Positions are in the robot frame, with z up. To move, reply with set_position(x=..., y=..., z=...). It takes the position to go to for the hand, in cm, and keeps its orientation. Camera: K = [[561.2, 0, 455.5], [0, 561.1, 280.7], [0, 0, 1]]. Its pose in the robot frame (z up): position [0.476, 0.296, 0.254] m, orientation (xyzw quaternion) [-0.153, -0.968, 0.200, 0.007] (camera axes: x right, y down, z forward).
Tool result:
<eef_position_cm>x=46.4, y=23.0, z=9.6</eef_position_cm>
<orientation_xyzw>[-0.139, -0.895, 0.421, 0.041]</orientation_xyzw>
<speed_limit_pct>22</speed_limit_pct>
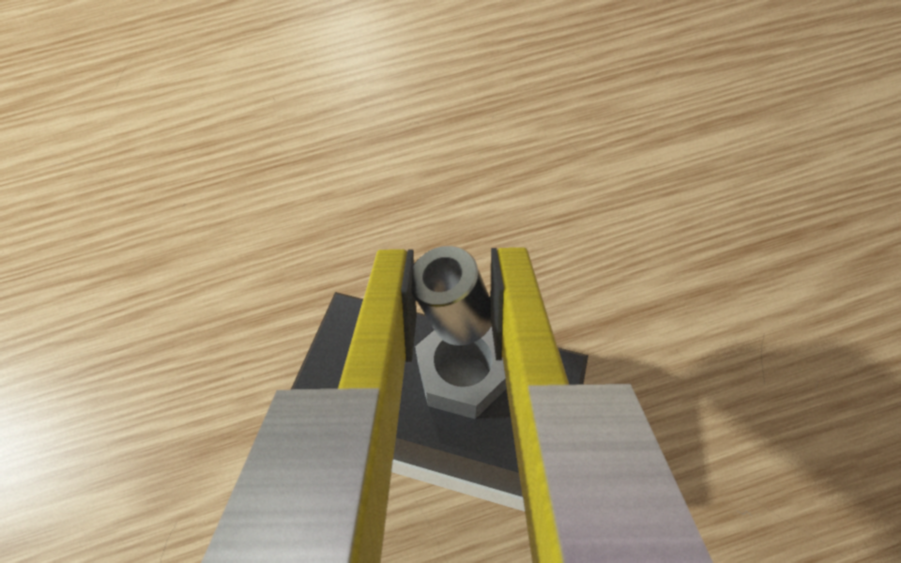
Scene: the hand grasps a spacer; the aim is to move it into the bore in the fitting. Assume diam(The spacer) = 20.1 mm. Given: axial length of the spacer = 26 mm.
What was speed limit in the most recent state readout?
22%

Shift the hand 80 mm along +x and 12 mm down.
set_position(x=54.4, y=23.0, z=8.4)

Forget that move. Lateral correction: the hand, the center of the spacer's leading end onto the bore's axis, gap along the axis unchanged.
set_position(x=46.5, y=23.4, z=9.7)
